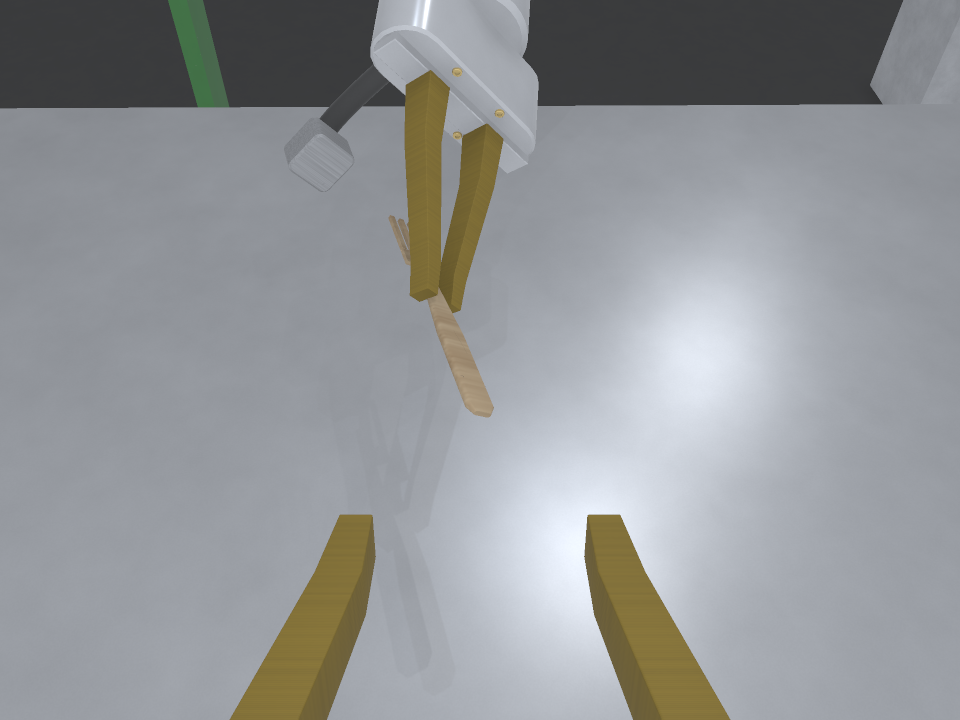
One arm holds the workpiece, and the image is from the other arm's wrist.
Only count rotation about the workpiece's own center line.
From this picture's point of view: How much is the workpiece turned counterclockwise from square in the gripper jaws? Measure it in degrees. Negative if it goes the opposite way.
16
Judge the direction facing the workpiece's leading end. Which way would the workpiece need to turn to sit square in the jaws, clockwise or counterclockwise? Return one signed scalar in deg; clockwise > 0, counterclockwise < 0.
16
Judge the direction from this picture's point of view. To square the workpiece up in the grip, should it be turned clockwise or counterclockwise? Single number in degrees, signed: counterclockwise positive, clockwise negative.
-16
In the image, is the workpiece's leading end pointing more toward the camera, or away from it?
Toward
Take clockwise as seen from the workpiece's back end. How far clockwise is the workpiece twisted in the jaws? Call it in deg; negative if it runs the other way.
16
